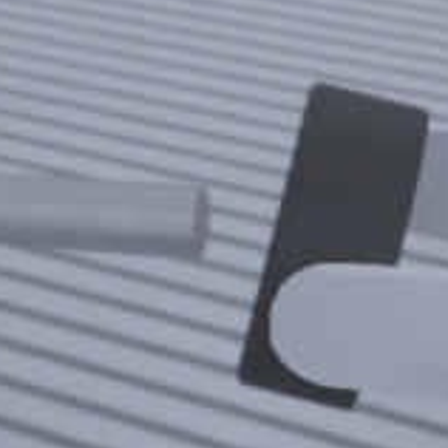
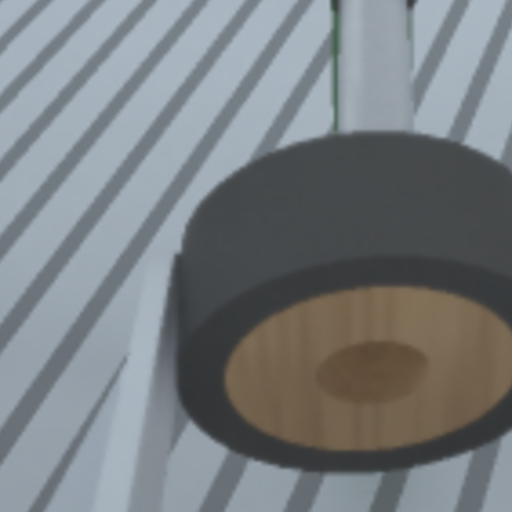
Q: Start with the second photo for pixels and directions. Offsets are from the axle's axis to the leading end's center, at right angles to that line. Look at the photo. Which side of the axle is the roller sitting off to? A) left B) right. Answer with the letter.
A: A
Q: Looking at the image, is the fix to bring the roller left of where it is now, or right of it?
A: The fix is to bring it right.
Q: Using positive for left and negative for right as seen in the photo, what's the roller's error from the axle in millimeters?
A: +1.5 mm
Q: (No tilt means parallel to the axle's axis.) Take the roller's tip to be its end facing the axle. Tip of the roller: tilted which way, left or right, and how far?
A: 4.1° to the left
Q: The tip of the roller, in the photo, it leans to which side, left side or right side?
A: left
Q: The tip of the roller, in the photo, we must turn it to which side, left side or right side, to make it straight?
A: right
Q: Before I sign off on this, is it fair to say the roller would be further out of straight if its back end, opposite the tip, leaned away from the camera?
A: Yes
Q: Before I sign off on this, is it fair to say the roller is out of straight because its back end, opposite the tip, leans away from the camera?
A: Yes
